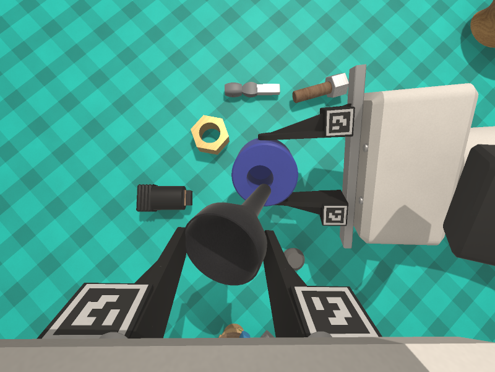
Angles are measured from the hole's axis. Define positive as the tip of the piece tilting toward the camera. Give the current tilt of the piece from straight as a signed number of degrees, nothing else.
3
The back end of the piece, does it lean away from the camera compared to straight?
Yes
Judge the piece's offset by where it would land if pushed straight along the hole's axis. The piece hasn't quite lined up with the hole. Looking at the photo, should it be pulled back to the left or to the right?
It should be pulled back to the left.
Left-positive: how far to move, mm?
3.3 mm
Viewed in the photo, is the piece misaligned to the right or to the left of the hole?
Right
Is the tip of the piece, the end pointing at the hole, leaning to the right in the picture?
Yes
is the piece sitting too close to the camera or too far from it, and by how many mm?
too far from the camera, 7.2 mm
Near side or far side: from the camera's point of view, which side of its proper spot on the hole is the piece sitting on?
Far side
